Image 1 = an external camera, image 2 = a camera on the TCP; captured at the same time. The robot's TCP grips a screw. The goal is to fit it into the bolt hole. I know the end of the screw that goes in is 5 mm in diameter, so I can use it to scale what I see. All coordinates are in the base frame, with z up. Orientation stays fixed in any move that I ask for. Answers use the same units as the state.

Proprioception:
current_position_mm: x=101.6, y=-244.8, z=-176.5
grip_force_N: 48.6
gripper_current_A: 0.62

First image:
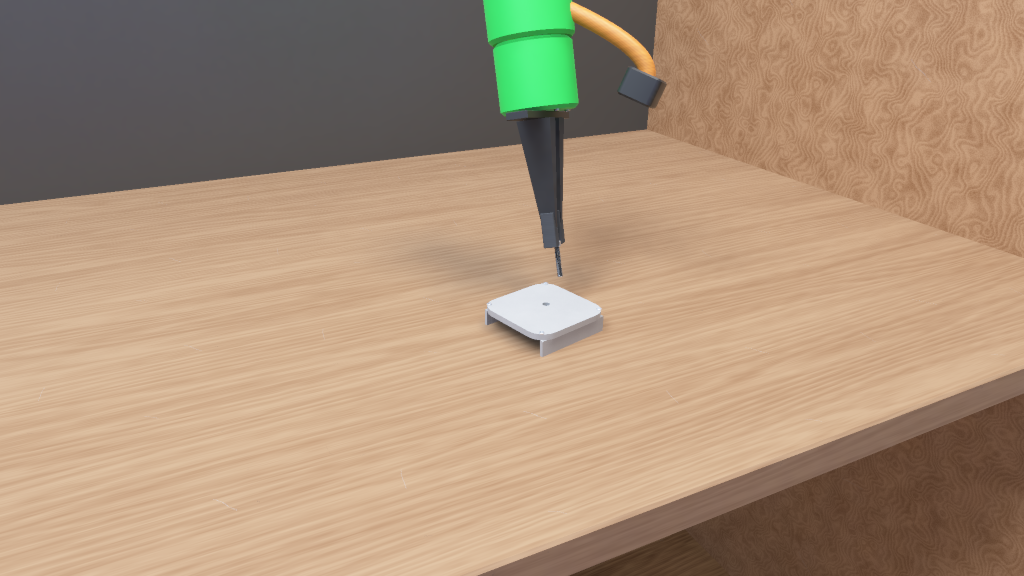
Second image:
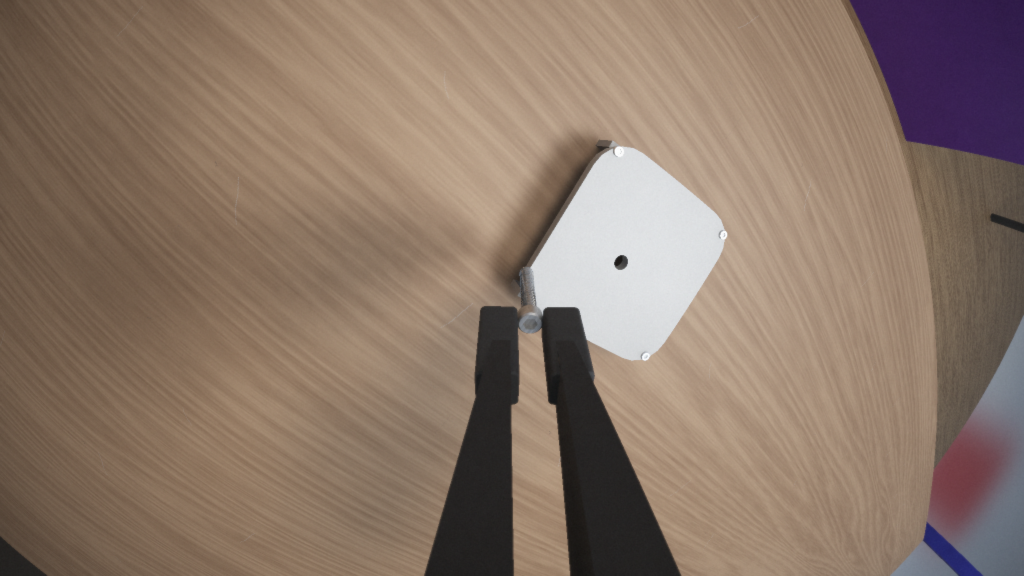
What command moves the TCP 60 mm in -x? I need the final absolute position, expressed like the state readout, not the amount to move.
x=41.6, y=-244.8, z=-176.5
